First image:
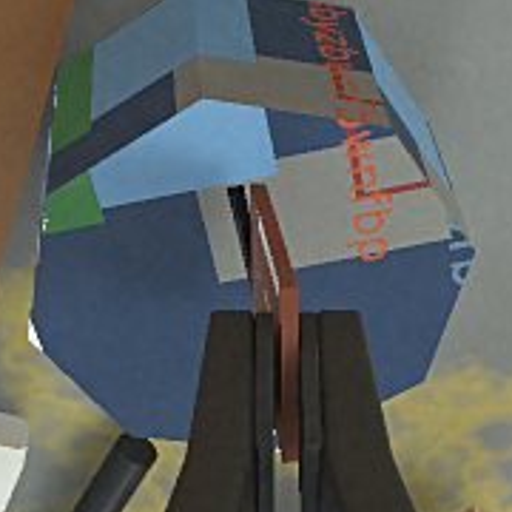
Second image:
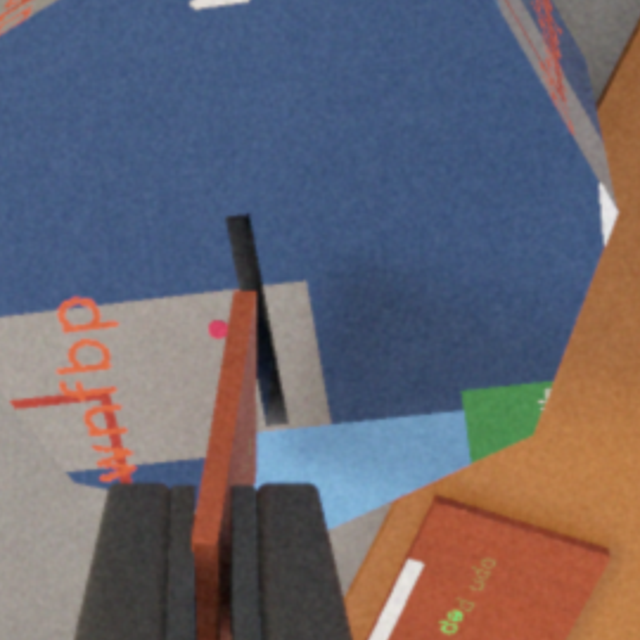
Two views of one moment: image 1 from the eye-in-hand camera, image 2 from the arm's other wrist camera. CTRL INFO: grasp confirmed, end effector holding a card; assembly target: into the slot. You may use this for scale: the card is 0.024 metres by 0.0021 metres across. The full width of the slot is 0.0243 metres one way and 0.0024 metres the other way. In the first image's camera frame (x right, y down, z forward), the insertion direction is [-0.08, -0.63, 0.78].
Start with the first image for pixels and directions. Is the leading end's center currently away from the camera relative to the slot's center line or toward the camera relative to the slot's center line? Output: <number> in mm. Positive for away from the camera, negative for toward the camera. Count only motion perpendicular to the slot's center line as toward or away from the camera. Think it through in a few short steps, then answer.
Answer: The first image: leading end at (259, 262), slot at (250, 254)
The second image: leading end at (246, 384), slot at (258, 323)
Let g be the gap along the axis, d the offset away from the first image's camera, and s the offset to the right in the first image
s ≈ 1.1 mm
In the first image it looks 1.3 mm out along the axis: 0.6 g + 0.8 d = 1.3
In the second image it looks 6.0 mm out along the axis: 0.5 g - 0.85 d + 0.17 s = 6.0
Solving: g = 6.3 mm, d = -3.1 mm
=> -3.1
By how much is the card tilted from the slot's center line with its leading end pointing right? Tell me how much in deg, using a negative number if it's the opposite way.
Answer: -3
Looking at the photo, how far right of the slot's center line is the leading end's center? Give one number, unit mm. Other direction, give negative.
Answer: +1.1
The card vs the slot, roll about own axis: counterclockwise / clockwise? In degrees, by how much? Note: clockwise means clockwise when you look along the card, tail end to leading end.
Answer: Clockwise, 10°
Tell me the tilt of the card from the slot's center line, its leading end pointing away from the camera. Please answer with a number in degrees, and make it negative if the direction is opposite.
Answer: +11
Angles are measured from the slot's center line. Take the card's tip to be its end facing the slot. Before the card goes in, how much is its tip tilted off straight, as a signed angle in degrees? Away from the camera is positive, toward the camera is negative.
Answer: +11°
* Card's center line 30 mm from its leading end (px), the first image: (288, 371)
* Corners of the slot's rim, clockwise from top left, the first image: (226, 187), (243, 184), (273, 315), (257, 318)
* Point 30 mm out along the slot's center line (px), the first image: (268, 393)
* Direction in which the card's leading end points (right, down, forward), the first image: [-0.12, -0.47, 0.88]
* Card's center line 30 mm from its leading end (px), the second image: (210, 618)
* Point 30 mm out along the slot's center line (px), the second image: (236, 497)
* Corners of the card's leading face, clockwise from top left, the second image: (233, 289), (256, 290), (257, 471), (236, 469)
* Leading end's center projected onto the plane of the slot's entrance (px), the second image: (250, 350)
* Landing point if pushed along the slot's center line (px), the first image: (255, 236)
